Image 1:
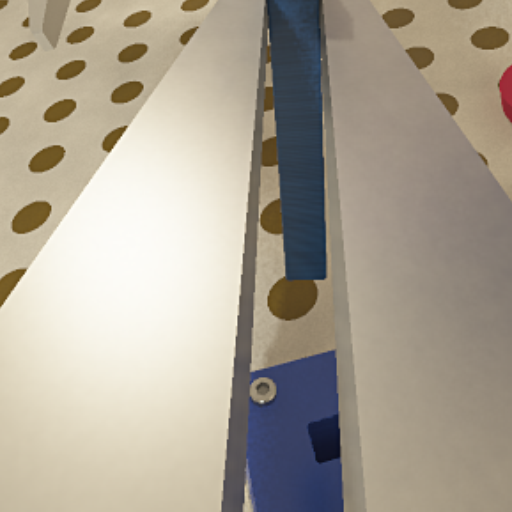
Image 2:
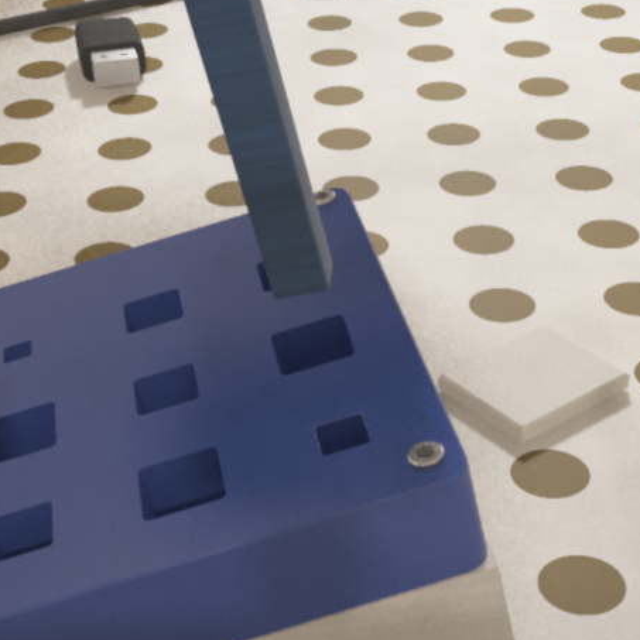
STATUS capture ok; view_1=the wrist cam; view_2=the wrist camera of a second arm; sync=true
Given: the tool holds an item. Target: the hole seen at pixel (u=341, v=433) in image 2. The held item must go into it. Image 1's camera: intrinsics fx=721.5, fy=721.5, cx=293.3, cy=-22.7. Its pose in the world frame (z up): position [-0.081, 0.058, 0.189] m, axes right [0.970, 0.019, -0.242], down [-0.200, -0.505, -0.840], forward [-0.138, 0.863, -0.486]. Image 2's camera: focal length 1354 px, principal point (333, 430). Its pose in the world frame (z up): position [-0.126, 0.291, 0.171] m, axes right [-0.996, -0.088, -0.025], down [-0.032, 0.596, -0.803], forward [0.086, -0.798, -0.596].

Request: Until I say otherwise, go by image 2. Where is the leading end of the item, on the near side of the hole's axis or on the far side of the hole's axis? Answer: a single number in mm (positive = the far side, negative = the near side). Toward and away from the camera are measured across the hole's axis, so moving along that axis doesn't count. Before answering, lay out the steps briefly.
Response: Image 2: tip at (303, 280), hole at (341, 433)
Image 1: tip at (306, 262), hole at (331, 437)
Let g be the gap along the axis, d the offset away from image 2's camera, and s the offset to the right in image 2
s ≈ 0.8 mm
In image 2 it looks 20.2 mm out along the axis: 0.79 g + 0.61 d = 20.2
In image 1 it looks 26.1 mm out along the axis: 0.51 g - 0.84 d - 0.2 s = 26.1
Solving: g = 33.8 mm, d = -10.7 mm
Final answer: -10.7
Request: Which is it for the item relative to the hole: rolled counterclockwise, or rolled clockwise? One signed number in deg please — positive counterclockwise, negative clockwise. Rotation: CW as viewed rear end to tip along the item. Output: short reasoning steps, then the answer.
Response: Across its tip, its midline runs from (276, 284) to (330, 275)
Matched to the hole, that would run from (276, 288) to (330, 271)
So it's rolled about 14° clockwise
Final answer: -14
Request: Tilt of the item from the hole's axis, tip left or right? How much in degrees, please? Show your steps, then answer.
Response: Tip at (303, 280)
30 mm back along its center line: (240, 60)
If it were straight, that would be at (241, 62)
The difference has a component of 0.2 px left
At about 8.75 px/mm, that's 0.2 / 8.75 = 0.0 mm
Its rear end leans asin(0.0 / 30) = 0° that way
Final answer: 0°
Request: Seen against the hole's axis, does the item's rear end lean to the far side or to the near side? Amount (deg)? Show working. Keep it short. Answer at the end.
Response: If it were straight, the item would be seen about 59° from end-on
It's seen about 60° from end-on
Its rear end leans 60 - 59 = 1° to the far side, so its tip points to the near side
Final answer: far side, 1°
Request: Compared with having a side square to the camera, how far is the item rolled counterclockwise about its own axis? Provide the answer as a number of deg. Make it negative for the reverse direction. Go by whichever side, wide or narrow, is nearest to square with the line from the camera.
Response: -13
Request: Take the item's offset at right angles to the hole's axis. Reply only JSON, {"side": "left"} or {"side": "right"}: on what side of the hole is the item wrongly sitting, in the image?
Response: {"side": "right"}
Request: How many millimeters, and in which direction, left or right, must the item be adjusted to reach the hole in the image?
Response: 0.8 mm, left
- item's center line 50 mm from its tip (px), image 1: (294, 22)
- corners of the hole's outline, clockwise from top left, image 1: (306, 423), (344, 412), (356, 451), (317, 463)
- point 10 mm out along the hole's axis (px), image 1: (330, 403)
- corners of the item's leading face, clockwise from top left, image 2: (279, 269), (332, 260), (329, 290), (273, 299)
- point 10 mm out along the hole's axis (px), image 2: (326, 381)
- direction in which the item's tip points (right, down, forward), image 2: [0.23, 0.77, 0.59]
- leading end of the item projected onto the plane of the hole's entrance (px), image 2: (360, 476)
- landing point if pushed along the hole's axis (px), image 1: (312, 384)
